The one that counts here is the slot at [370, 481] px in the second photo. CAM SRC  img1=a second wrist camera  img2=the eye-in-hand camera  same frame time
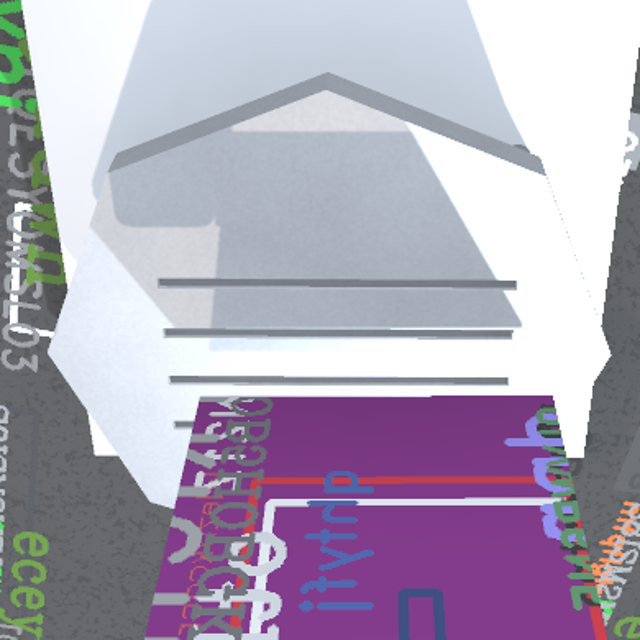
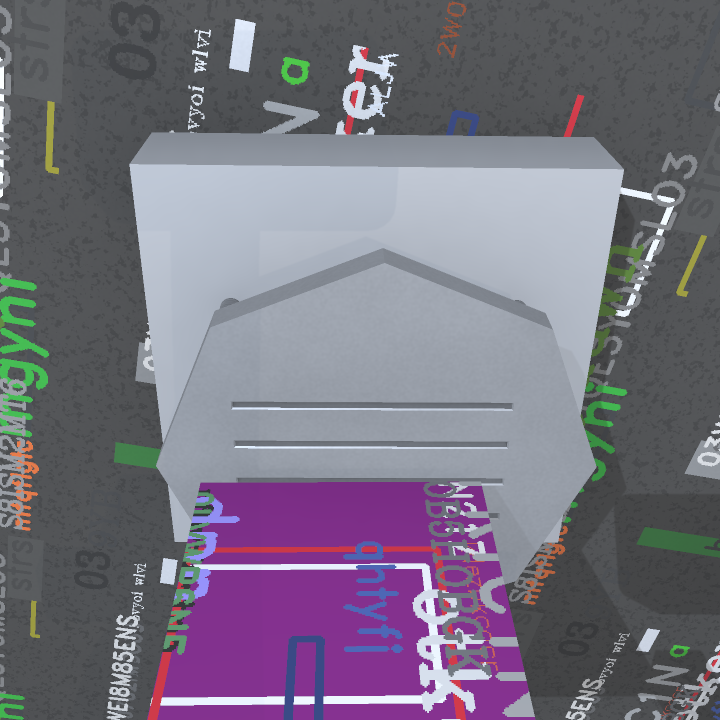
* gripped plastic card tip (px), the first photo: [376, 397]
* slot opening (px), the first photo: [338, 334]
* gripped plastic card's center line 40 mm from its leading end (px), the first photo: [376, 603]
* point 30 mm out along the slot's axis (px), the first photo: [331, 463]
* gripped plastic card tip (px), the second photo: [341, 483]
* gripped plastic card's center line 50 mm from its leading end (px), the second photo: [341, 702]
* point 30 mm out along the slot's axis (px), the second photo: [375, 588]
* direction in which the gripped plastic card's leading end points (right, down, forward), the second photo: [-0.02, -0.50, 0.86]
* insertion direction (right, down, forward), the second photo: [-0.02, -0.50, 0.86]
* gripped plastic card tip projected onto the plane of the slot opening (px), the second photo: [341, 457]
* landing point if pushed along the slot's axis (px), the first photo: [376, 365]
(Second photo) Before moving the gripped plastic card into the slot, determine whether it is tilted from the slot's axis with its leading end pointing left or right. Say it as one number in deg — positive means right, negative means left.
0
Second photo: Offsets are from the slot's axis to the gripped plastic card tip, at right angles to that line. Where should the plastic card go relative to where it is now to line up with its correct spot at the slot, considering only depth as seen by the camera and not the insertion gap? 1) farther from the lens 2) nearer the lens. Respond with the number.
1
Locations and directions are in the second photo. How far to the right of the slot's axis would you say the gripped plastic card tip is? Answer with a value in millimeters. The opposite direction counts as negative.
-5.9
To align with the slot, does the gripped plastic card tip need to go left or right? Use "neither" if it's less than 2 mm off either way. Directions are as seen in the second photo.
right
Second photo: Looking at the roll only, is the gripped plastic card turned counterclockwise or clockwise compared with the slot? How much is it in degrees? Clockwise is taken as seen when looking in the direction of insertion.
0°
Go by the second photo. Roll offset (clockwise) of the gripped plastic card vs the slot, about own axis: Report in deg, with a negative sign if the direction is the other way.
0
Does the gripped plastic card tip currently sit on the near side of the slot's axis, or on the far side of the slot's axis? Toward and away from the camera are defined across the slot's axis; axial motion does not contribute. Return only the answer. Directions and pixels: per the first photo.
far side
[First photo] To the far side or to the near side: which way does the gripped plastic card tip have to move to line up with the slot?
near side
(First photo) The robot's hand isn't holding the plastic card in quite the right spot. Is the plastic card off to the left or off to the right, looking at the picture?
It's off to the right.
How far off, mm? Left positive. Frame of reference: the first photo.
-6.2 mm
